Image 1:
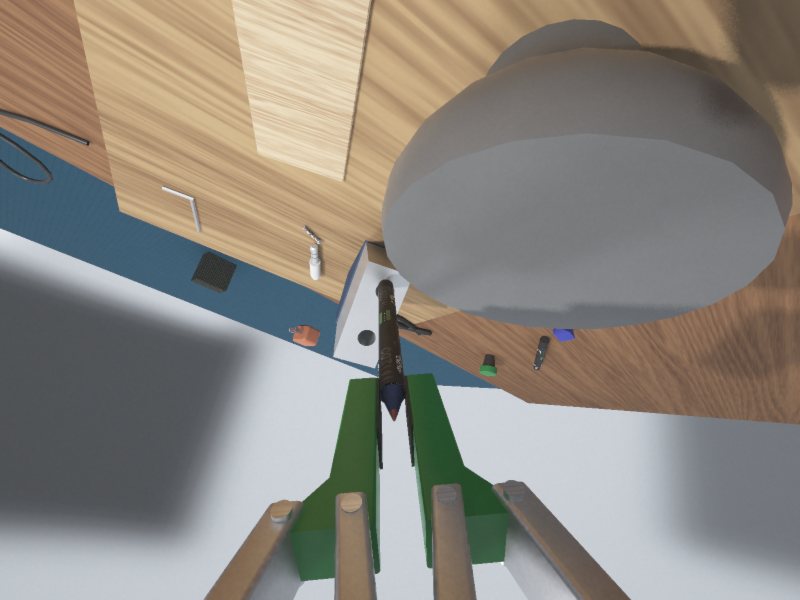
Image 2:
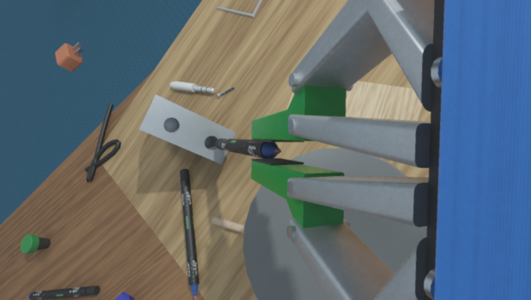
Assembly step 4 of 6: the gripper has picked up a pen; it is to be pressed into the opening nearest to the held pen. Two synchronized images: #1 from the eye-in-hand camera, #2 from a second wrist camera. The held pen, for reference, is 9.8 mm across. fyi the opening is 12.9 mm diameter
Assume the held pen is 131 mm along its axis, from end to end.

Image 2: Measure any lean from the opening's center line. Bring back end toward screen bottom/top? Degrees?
Toward screen bottom, 3°
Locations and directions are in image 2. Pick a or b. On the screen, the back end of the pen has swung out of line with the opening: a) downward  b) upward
b
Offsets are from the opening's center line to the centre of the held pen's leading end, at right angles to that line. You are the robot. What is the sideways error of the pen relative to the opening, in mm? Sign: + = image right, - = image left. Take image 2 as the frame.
+6.5 mm
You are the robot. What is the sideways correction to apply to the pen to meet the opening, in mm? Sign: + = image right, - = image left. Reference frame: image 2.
-6.5 mm
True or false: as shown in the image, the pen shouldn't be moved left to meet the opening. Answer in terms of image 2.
False
